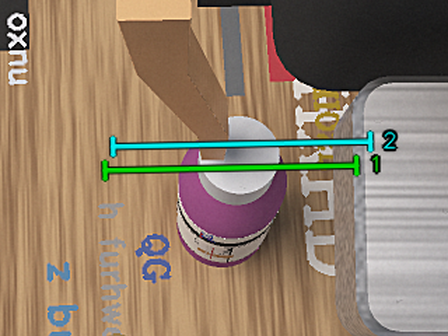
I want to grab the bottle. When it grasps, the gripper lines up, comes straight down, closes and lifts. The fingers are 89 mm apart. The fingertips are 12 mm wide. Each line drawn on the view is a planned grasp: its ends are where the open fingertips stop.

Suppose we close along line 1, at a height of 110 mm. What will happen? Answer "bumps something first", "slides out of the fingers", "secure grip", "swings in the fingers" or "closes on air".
secure grip
